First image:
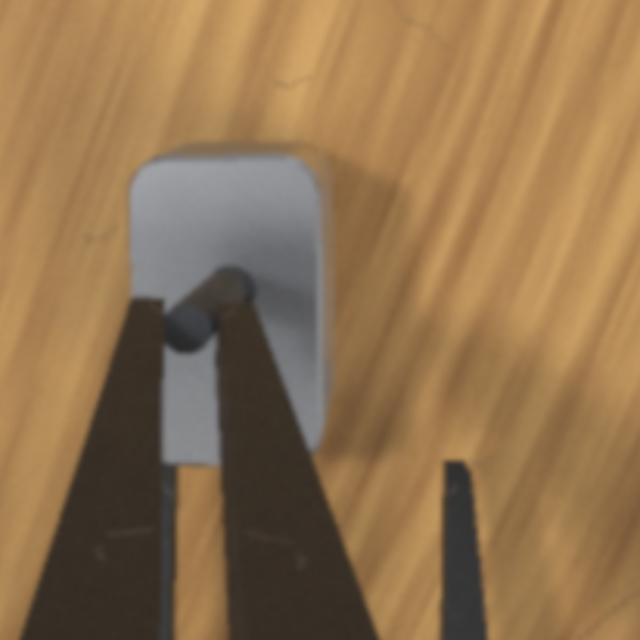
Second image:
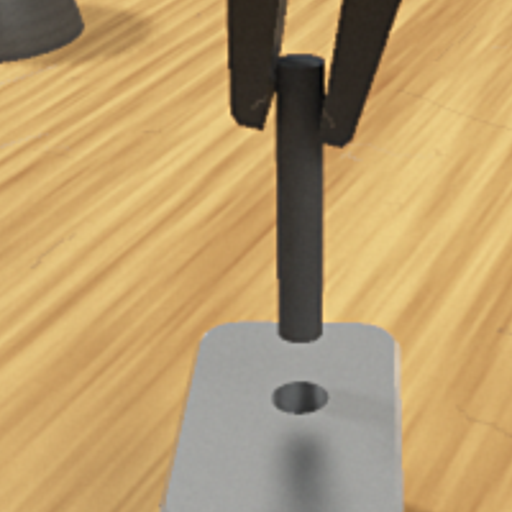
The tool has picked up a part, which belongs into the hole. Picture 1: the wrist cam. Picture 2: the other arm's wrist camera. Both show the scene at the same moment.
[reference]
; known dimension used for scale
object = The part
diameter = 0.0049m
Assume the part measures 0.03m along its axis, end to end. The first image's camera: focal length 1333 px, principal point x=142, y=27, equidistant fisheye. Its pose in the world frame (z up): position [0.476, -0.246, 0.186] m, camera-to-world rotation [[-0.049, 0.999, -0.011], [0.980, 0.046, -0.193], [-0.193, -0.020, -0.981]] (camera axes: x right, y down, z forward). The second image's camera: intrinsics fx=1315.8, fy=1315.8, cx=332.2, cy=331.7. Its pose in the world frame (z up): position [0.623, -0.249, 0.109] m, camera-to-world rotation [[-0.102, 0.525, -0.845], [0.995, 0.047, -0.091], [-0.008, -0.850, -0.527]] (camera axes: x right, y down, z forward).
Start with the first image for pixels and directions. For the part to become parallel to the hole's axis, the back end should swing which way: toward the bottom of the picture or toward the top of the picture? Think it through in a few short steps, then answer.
Tip at x=223, y=291
20 mm back along its center line: x=199, y=315
If it were straight, that would be at x=196, y=325
The difference has a component of 10.7 px toward the top of the picture
At about 9.61 px/mm, that's 10.7 / 9.61 = 1.1 mm
Its back end leans asin(1.1 / 20) = 3° that way, so its tip points toward the bottom of the picture
=> down
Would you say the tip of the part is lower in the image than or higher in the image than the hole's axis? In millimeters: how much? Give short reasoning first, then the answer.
Tip at x=223, y=291, hole at x=230, y=290
Gap along the axis ≈ 7.7 mm
Pushed straight in, it lands at x=231, y=280
Its miss has a component of 10.0 px toward the top of the picture
Scale that way ≈ 8.06 px/mm
Offset = 10.0 / 8.06 = 1.2 mm
=> 1.2 mm higher
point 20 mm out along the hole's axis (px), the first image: x=206, y=322
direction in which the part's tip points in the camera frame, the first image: [0.18, 0.08, 0.98]
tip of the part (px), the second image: x=300, y=332
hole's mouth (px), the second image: x=299, y=397
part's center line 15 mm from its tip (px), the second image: x=300, y=203
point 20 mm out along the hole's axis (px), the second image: x=295, y=235
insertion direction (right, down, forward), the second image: [0.01, 0.85, 0.53]
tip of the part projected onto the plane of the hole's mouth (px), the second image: x=301, y=391
